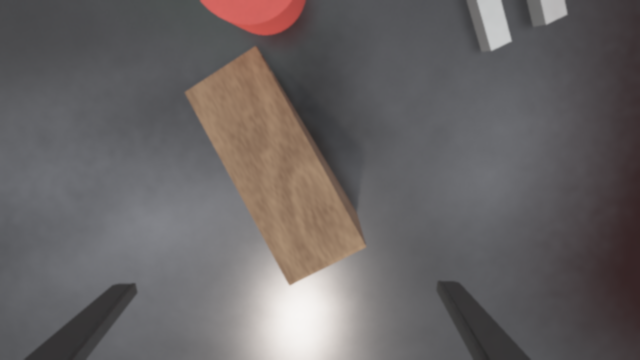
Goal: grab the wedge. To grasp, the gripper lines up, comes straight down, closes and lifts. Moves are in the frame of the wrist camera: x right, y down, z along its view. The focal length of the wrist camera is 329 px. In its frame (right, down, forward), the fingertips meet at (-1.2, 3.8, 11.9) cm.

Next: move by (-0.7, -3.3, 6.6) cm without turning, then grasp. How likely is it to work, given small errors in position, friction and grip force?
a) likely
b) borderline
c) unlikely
b

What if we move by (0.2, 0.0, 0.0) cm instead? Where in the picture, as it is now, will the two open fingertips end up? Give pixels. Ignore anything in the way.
(142, 287) and (441, 285)

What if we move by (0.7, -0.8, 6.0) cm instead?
(212, 236) and (411, 235)

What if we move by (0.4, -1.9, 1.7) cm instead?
(168, 226) and (430, 225)

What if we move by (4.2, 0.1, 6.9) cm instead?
(278, 249) and (466, 248)

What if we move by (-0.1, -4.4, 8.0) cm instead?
(208, 171) and (387, 170)

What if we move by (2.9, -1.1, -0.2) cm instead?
(215, 258) and (518, 256)

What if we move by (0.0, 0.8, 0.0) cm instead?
(137, 309) and (436, 307)
